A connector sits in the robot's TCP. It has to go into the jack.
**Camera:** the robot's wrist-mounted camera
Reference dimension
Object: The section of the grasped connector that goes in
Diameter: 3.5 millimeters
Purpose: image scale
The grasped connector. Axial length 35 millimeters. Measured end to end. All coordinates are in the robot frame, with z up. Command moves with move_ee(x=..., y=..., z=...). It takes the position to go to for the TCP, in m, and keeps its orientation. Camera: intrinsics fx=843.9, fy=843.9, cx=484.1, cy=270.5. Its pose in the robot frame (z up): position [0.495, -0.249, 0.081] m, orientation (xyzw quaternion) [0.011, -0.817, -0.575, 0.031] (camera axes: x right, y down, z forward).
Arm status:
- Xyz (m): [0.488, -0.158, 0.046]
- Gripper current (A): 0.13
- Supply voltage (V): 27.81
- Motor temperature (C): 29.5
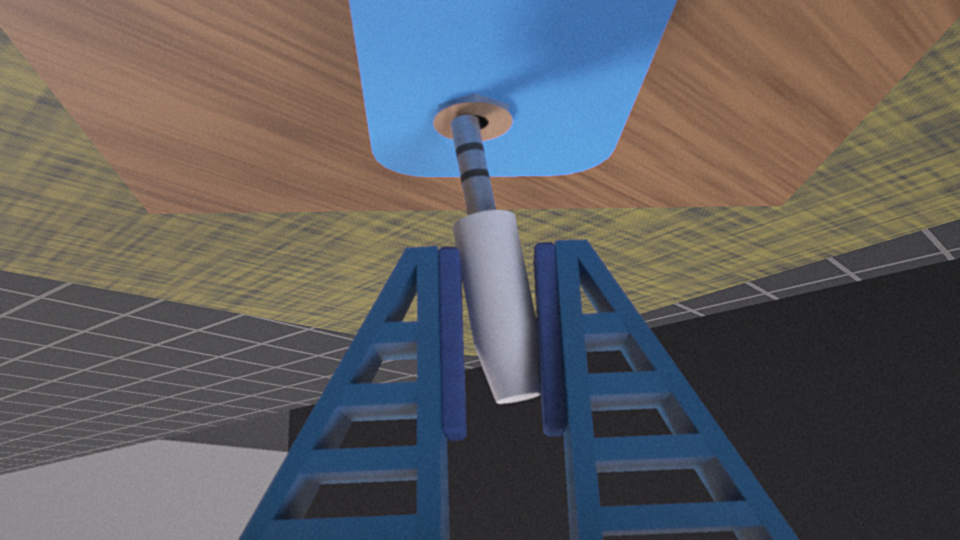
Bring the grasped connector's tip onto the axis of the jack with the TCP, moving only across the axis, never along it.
move_ee(x=0.487, y=-0.156, z=0.046)
